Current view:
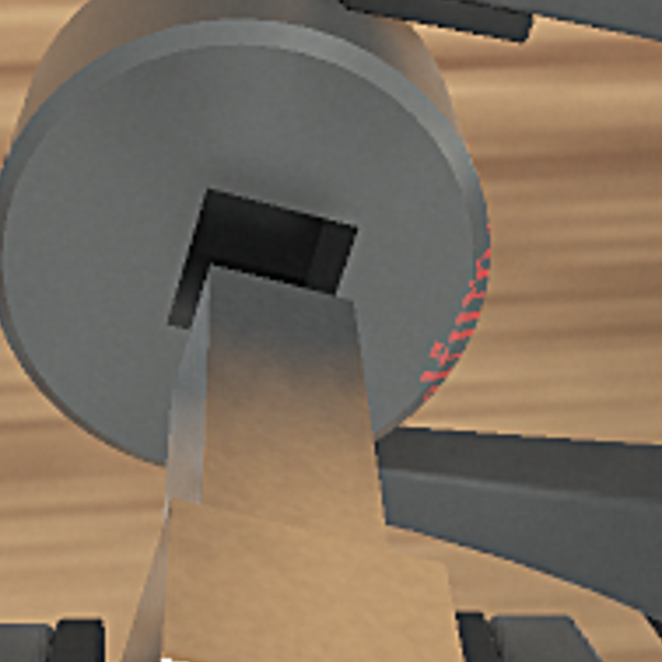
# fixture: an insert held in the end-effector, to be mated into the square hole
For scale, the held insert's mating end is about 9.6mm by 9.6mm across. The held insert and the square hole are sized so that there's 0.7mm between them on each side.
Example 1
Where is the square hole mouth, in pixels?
(261, 276)
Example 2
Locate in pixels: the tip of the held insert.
(261, 346)
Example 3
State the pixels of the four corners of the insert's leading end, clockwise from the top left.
(210, 264), (353, 300), (310, 424), (172, 390)
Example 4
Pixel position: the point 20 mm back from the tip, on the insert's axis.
(266, 516)
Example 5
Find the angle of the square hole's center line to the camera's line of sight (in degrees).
25
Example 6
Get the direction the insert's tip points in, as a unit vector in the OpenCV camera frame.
[0.02, -0.42, 0.91]
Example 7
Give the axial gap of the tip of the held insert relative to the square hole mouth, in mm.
9.3
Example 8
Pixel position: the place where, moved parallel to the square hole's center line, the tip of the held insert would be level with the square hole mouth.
(259, 284)
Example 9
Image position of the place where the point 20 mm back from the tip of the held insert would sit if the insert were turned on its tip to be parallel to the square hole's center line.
(266, 516)
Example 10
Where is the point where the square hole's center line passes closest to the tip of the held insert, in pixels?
(263, 337)
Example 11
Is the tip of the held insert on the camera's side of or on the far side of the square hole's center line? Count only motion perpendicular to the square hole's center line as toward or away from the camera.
far side
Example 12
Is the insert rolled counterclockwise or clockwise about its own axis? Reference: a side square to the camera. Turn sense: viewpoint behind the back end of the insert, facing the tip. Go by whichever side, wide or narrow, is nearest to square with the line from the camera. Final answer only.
clockwise
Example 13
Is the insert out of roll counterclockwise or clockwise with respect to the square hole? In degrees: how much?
0°
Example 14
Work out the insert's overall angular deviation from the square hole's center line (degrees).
0
